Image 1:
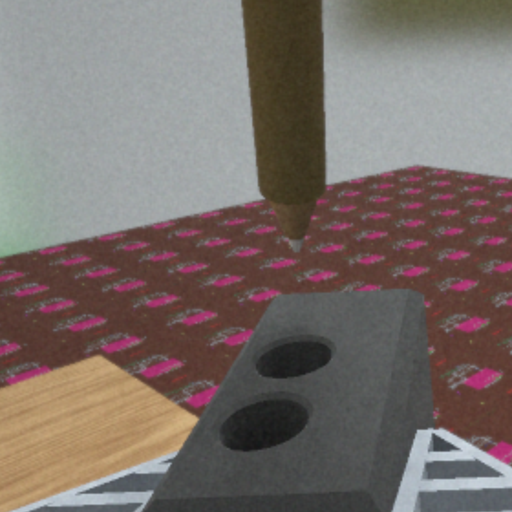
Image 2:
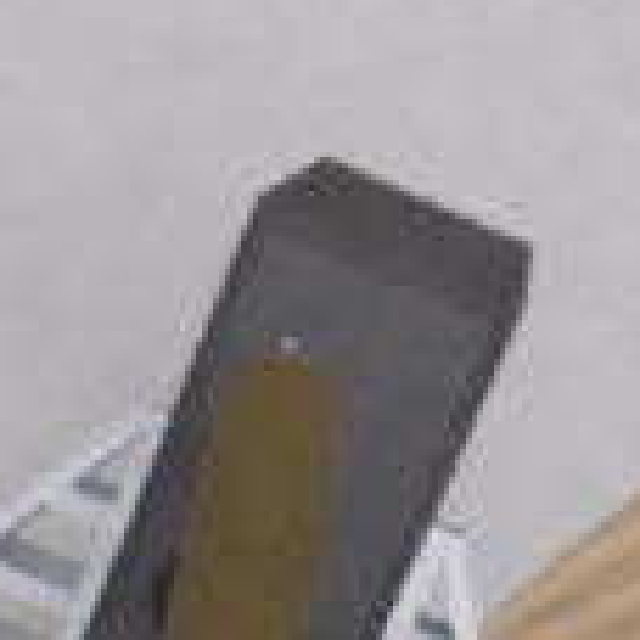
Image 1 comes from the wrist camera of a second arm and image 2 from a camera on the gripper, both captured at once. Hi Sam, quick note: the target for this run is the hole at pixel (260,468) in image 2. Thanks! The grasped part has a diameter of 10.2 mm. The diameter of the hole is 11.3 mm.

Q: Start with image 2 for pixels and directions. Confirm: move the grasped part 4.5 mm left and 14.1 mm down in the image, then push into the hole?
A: Not yet. Swing the grasped part's tail end 2° left and 18° up in the image, pivoting on its leading end. Then make that move, and slide it straight in.
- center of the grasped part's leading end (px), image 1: (296, 250)
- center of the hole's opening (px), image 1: (293, 355)
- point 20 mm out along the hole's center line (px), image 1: (273, 231)
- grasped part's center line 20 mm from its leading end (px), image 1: (290, 143)
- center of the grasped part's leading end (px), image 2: (286, 344)
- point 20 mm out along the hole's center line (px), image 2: (228, 514)
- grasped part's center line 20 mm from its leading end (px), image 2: (267, 451)
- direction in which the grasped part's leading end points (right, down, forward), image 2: [-0.04, -0.51, 0.86]
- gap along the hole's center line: 11.3 mm
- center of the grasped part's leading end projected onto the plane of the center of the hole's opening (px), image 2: (301, 327)
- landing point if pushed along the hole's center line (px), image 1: (305, 311)
